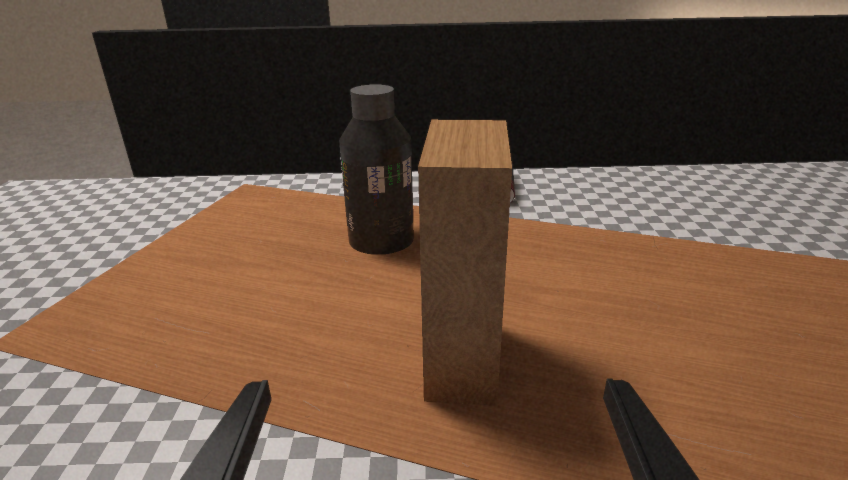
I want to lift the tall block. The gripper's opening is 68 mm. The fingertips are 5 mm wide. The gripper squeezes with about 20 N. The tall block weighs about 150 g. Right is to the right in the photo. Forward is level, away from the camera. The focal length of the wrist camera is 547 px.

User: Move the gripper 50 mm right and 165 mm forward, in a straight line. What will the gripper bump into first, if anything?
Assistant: The tall block

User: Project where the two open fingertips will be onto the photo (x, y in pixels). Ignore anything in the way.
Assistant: (463, 134) and (609, 132)
